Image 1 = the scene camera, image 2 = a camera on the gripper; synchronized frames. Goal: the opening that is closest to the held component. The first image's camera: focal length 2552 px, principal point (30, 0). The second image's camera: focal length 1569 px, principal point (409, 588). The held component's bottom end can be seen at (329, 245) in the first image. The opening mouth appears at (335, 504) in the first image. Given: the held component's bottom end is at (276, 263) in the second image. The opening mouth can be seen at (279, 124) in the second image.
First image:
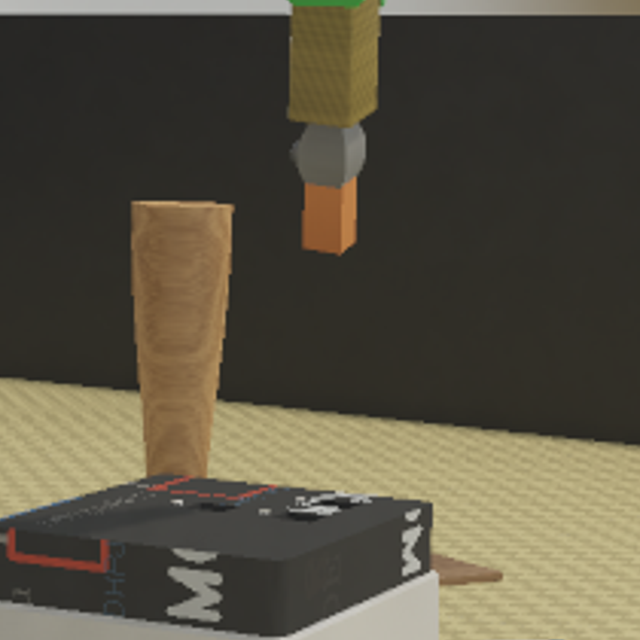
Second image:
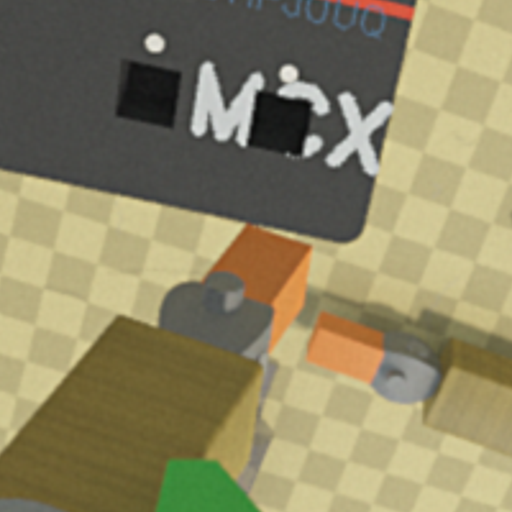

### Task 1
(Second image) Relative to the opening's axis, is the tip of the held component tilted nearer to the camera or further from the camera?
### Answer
Nearer

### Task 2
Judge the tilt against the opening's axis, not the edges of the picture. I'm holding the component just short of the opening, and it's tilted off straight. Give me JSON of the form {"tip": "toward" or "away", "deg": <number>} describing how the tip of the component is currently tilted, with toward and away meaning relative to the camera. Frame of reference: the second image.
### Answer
{"tip": "toward", "deg": 6}

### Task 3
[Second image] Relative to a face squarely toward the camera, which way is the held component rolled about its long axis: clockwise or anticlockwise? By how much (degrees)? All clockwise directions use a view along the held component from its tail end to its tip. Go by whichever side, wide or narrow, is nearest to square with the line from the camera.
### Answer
Anticlockwise, 23°

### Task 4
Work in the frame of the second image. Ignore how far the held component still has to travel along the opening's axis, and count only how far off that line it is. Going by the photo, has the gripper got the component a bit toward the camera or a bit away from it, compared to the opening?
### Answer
A bit toward the camera, 3.0 mm.

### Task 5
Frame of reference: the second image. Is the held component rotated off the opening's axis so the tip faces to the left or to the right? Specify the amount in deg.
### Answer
Right, 15°

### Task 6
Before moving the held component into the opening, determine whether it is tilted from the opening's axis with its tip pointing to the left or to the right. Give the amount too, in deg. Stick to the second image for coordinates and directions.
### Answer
Right, 15°

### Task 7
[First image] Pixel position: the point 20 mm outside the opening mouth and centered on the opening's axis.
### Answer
(337, 390)

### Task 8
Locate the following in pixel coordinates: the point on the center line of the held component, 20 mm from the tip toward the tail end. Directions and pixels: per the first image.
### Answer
(332, 138)

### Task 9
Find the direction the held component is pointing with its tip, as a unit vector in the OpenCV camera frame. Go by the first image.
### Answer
[0.00, 0.97, 0.25]

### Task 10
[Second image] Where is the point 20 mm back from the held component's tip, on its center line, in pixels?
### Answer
(202, 364)

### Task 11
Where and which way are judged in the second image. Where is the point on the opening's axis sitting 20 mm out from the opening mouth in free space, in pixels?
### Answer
(268, 187)

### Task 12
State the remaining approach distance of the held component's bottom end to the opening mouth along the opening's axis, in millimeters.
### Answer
45.4 mm

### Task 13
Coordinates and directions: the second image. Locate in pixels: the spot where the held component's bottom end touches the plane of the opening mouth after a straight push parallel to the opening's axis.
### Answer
(300, 104)

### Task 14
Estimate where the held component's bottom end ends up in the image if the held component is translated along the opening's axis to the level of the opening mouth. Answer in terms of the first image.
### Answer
(324, 500)
